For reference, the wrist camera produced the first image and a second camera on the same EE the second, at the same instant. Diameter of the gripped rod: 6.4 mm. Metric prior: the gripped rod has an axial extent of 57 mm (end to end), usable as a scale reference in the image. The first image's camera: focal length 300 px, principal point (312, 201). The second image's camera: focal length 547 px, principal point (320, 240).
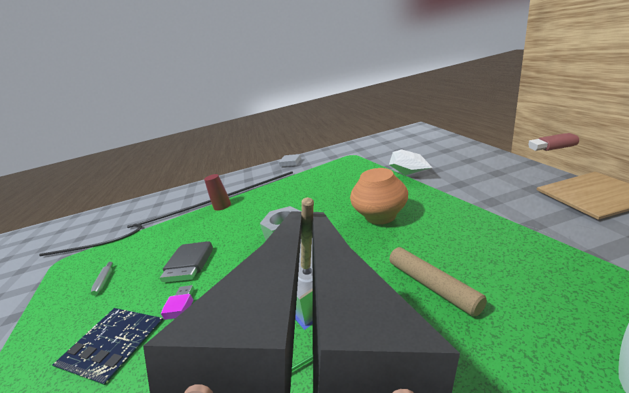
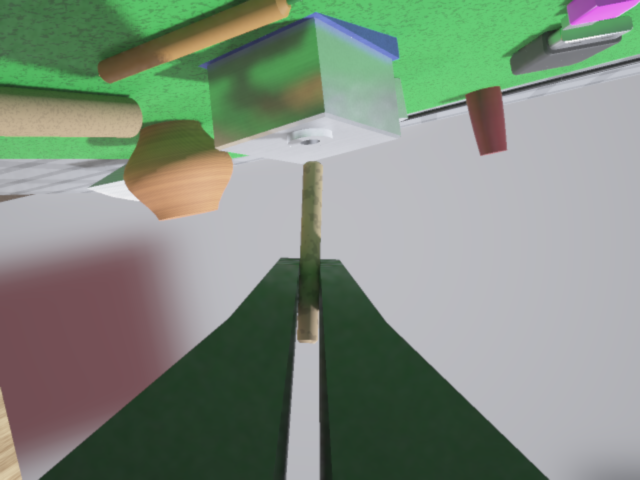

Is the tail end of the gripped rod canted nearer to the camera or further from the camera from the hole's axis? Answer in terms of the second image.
Nearer
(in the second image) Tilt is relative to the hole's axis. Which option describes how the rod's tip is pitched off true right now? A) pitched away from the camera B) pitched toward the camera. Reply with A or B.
A
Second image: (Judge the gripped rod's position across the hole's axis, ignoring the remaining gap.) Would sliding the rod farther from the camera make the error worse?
No
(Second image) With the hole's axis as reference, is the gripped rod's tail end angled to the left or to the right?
Left
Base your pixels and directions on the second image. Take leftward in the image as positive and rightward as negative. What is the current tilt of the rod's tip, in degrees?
-8°
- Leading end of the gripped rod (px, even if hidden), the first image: (305, 266)
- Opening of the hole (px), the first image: (307, 270)
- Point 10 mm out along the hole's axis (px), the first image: (305, 260)
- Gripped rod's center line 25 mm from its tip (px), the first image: (306, 240)
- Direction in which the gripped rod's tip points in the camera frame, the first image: [-0.04, 0.75, 0.67]
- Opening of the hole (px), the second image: (310, 142)
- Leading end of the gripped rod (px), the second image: (313, 163)
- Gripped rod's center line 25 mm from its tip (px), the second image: (310, 239)
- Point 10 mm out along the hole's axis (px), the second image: (313, 172)
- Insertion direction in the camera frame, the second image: [-0.11, -0.99, 0.06]
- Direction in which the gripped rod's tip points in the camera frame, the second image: [0.03, -0.98, 0.18]
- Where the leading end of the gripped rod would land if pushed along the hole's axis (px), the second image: (310, 140)
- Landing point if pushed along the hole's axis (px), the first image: (307, 273)
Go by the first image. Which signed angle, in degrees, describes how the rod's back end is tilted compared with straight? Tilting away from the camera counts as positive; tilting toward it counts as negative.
-8°
